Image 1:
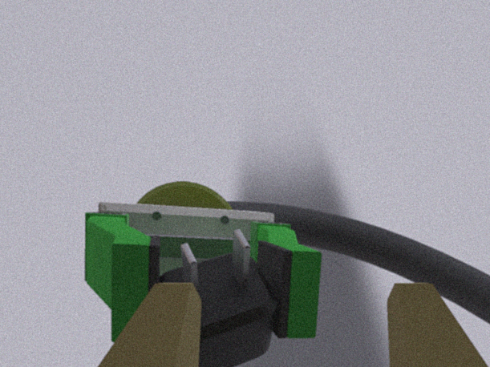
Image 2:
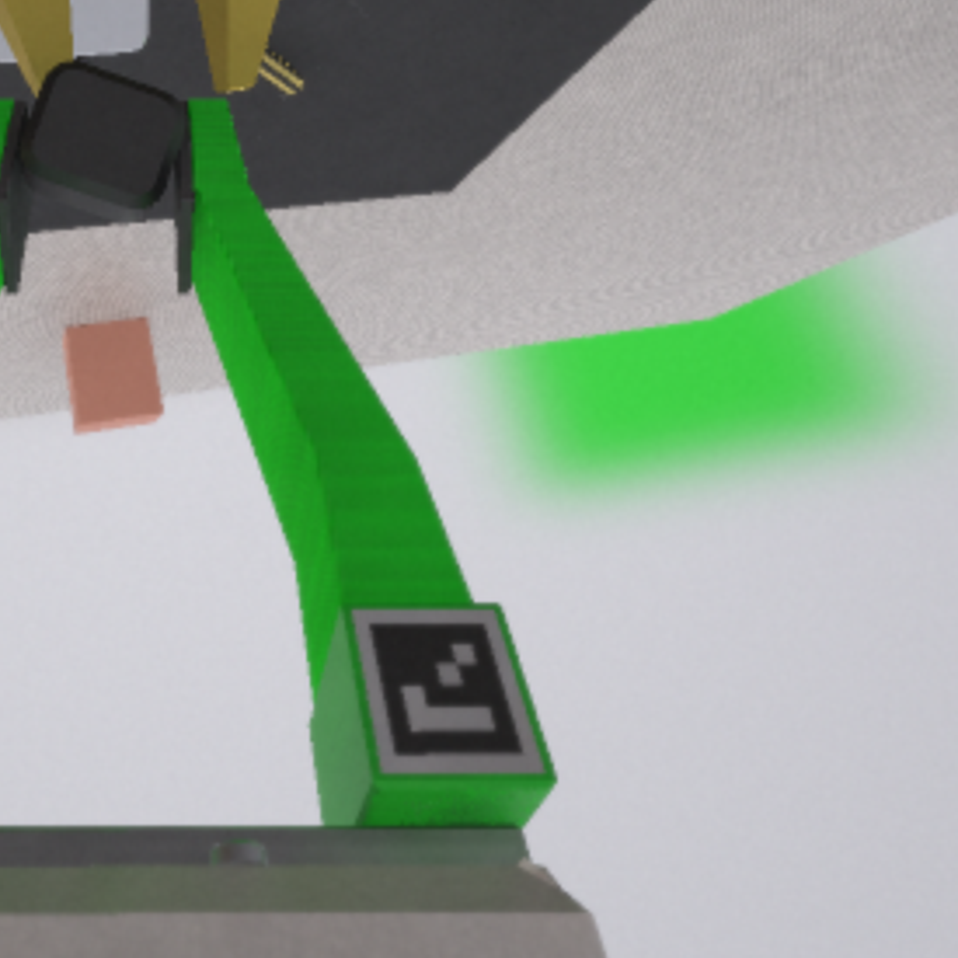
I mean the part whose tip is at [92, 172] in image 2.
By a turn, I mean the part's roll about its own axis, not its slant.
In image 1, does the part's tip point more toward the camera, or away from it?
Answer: Toward
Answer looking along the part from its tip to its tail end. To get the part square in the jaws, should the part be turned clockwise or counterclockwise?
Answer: Clockwise
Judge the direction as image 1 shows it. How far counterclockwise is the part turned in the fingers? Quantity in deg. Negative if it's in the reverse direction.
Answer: 18
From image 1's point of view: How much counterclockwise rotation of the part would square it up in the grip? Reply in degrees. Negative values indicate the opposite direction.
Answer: -18
